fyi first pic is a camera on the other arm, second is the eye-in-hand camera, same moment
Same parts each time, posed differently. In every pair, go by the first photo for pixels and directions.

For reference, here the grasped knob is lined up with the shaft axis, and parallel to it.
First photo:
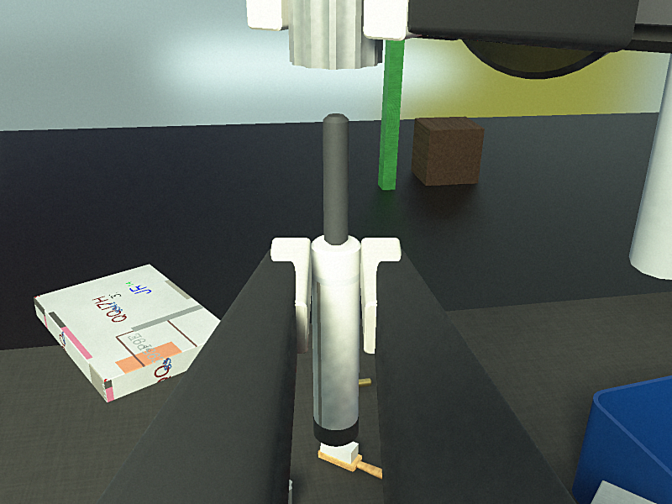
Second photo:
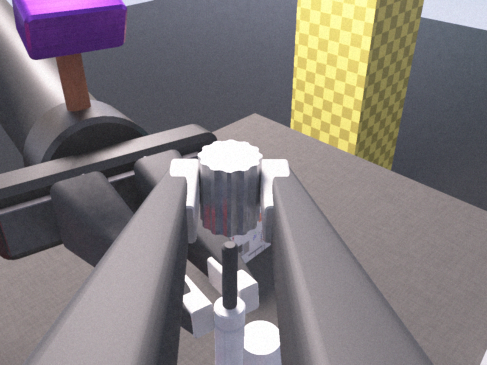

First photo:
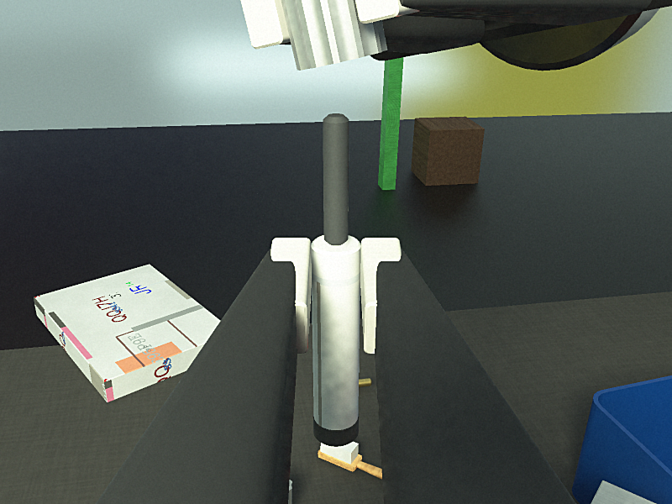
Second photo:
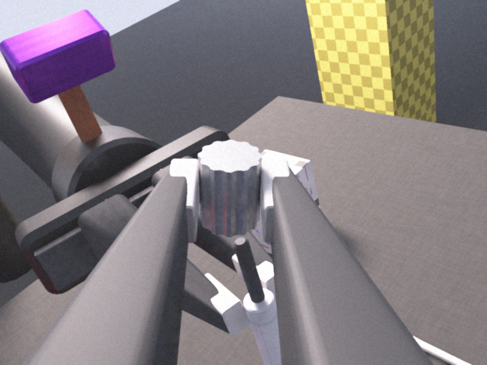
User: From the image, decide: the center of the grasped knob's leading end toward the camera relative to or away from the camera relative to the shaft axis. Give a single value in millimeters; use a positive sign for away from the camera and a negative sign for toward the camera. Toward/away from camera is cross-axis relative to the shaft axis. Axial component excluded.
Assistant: 0.5
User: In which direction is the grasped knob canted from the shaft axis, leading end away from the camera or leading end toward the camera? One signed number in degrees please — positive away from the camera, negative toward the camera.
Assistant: -7
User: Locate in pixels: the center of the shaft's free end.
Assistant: (335, 115)
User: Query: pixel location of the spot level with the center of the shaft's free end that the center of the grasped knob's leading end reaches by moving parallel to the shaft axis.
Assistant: (341, 114)
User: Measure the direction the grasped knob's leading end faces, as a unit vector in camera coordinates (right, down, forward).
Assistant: [0.21, 0.93, 0.30]
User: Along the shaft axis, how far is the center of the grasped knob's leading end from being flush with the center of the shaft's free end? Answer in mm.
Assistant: 11.0 mm

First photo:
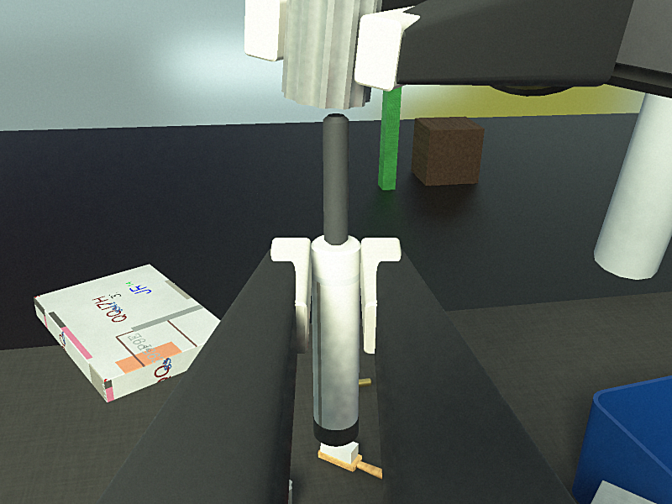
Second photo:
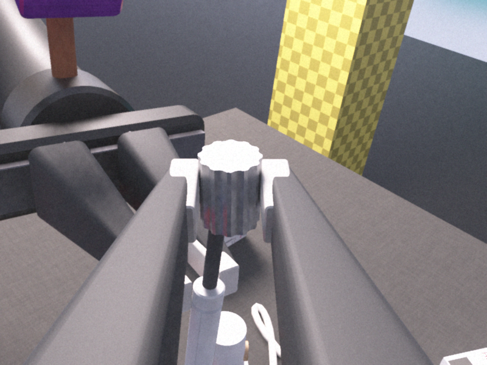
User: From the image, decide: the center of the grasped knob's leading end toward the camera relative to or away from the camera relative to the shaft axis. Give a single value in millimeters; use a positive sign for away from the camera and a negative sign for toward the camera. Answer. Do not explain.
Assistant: 3.3
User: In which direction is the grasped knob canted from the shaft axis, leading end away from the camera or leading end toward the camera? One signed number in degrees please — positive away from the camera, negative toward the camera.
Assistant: 4
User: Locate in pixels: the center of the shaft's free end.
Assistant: (335, 115)
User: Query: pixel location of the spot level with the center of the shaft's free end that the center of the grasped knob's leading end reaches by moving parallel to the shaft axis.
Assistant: (326, 111)
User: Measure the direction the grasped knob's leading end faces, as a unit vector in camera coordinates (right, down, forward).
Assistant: [-0.10, 0.87, 0.48]
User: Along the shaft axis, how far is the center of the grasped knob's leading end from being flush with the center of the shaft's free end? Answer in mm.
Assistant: 3.3 mm

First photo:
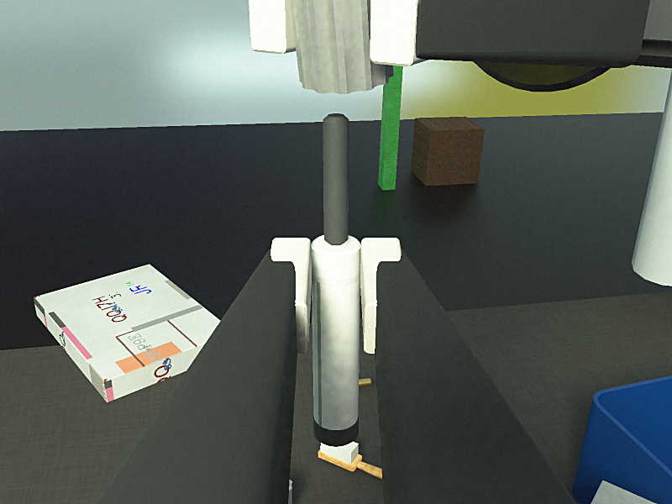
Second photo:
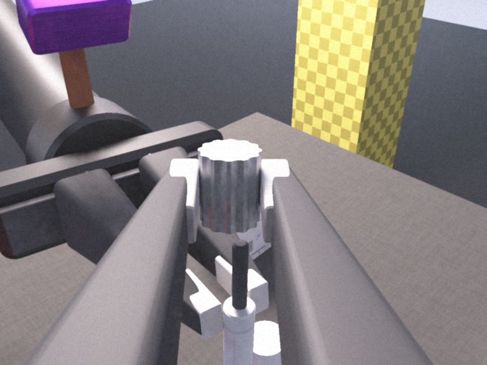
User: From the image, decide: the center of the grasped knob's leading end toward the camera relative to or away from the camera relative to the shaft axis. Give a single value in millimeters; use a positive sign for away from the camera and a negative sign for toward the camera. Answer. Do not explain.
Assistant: -3.1
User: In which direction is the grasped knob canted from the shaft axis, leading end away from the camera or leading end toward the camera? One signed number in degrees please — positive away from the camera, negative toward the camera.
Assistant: 8
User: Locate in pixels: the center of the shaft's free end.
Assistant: (335, 115)
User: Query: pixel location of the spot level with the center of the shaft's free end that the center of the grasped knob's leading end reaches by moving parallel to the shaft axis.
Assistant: (346, 118)
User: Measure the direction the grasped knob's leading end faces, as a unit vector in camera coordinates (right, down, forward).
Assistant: [0.08, 0.84, 0.54]
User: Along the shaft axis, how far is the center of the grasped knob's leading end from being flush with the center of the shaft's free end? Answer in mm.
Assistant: 8.2 mm
